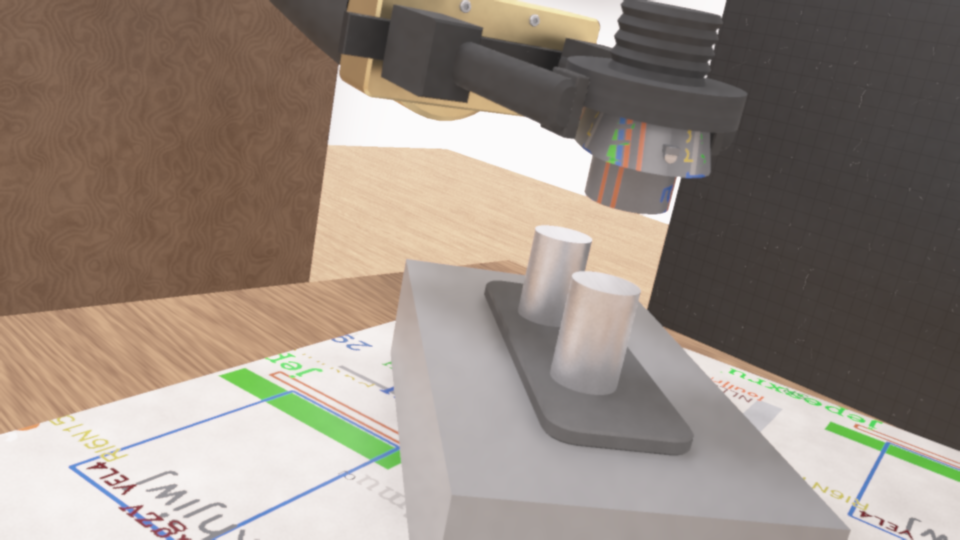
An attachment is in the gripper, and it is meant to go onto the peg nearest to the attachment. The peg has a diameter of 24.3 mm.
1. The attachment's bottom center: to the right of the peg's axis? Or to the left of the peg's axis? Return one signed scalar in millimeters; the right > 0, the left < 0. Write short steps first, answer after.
Bottom at (626, 200), peg at (606, 283)
Gap along the axis ≈ 29.6 mm
Pushed straight on, it lands at (606, 282)
Its miss has a component of 0.1 px to the left
Scale that way ≈ 2.91 px/mm
Offset = 0.1 / 2.91 = 0.0 mm
So: 0.0
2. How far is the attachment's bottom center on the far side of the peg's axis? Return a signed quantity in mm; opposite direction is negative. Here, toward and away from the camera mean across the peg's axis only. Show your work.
Bottom at (626, 200), peg at (606, 283)
Gap along the axis ≈ 29.6 mm
Pushed straight on, it lands at (606, 282)
Its miss has a component of 0.1 px further from the camera
Scale that way ≈ 0.75 px/mm
Offset = 0.1 / 0.75 = 0.1 mm
So: 0.1
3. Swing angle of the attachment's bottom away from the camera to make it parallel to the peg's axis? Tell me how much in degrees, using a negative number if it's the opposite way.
-5
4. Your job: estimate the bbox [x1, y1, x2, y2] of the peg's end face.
[572, 271, 640, 295]
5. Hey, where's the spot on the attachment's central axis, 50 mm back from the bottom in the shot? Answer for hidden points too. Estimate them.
(662, 51)
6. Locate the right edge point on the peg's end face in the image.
(640, 291)
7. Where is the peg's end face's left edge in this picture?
(572, 274)
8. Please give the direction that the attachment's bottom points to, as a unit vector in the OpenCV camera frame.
[-0.17, 0.92, 0.35]
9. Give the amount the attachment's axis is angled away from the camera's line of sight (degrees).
76°
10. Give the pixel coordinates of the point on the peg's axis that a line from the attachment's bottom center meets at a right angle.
(626, 200)
